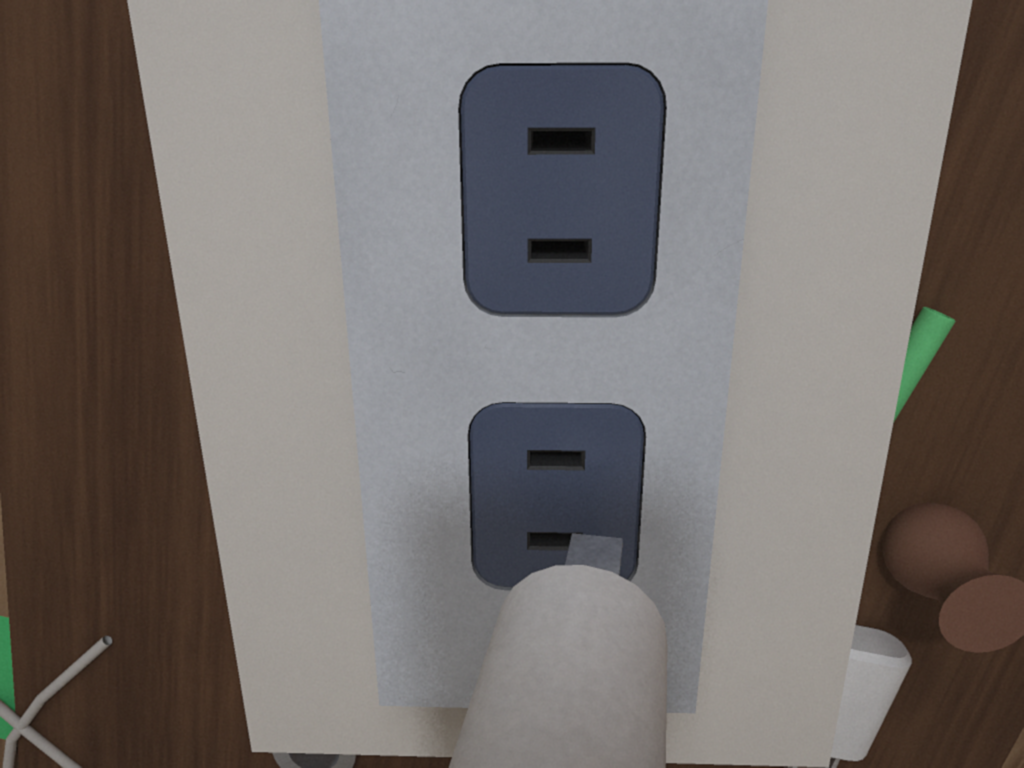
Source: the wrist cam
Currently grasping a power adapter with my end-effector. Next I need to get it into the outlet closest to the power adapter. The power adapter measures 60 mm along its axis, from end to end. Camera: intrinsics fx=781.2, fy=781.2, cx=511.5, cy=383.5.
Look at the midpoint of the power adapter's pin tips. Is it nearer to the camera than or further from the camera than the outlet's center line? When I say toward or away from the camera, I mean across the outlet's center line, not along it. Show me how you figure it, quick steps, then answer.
Leading end at (595, 581), outlet at (555, 501)
Gap along the axis ≈ 9.5 mm
Pushed straight in, it lands at (591, 541)
Its miss has a component of 41.4 px further from the camera
Scale that way ≈ 6.27 px/mm
Offset = 41.4 / 6.27 = 6.6 mm
=> further
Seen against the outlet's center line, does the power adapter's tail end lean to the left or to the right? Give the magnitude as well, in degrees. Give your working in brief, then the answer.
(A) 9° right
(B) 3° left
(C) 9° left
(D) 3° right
Leading end at (595, 581)
20 mm back along its center line: (577, 694)
If it were straight, that would be at (607, 695)
The difference has a component of 29.3 px to the left
At about 9.55 px/mm, that's 29.3 / 9.55 = 3.1 mm
Its tail end leans asin(3.1 / 20) = 9° that way, so its leading end points to the right
=> C
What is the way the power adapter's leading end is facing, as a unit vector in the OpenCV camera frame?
[0.19, -0.36, 0.91]
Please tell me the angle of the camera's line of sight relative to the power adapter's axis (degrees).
36
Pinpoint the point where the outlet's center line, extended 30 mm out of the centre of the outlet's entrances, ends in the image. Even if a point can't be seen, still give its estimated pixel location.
(559, 650)
